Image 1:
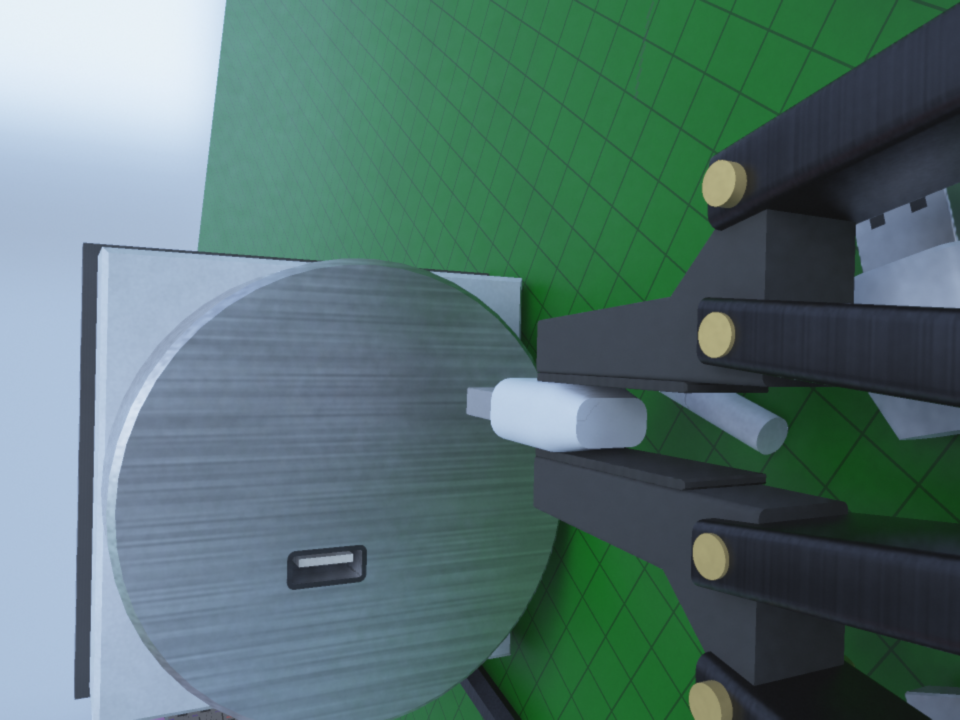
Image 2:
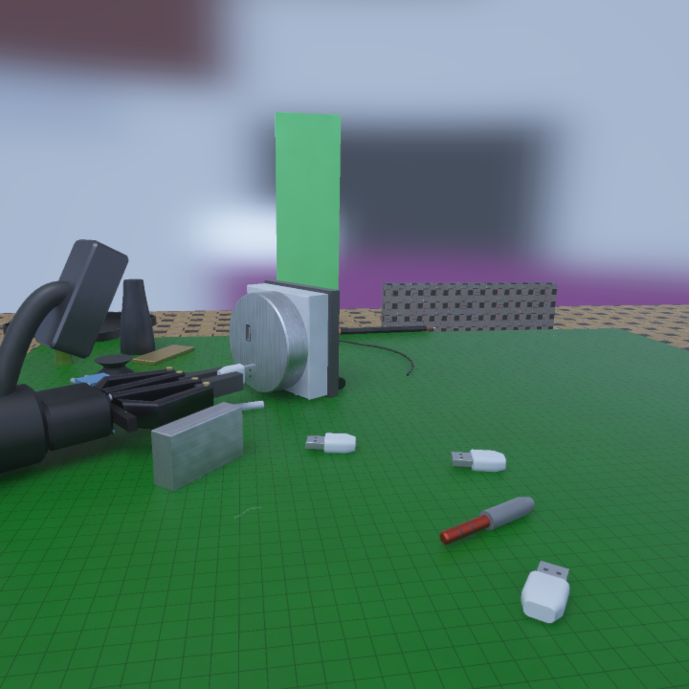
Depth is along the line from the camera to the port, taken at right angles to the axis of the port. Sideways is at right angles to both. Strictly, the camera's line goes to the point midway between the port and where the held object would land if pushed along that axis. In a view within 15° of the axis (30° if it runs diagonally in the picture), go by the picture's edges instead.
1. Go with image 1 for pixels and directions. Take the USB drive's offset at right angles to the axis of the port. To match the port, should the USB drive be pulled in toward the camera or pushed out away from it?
Pulled in
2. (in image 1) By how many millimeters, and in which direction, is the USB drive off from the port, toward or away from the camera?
9.9 mm away from the camera
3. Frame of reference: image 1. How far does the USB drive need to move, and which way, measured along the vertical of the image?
37.2 mm toward the bottom
